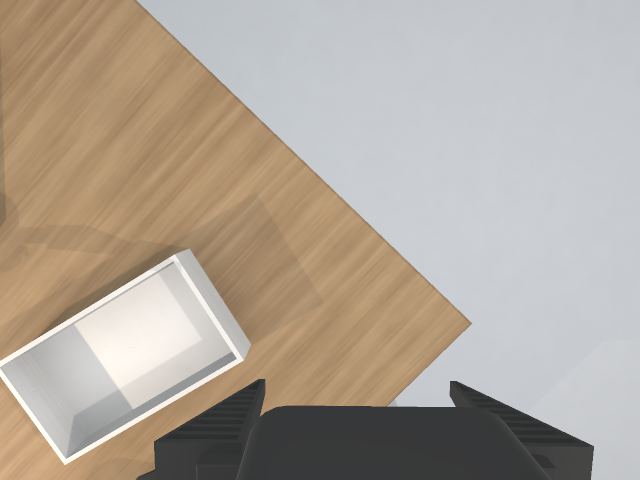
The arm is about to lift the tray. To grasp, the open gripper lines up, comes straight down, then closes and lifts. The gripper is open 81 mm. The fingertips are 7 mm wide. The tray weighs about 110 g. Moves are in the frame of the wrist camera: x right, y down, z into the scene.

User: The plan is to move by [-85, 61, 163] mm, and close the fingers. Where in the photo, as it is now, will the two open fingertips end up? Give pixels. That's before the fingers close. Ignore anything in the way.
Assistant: [193, 384] and [287, 385]

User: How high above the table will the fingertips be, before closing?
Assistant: 13 mm

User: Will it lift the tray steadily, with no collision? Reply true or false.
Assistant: false

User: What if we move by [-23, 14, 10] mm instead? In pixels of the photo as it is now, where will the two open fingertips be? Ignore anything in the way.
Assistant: [219, 408] and [394, 410]

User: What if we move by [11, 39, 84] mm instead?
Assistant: [300, 396] and [423, 398]
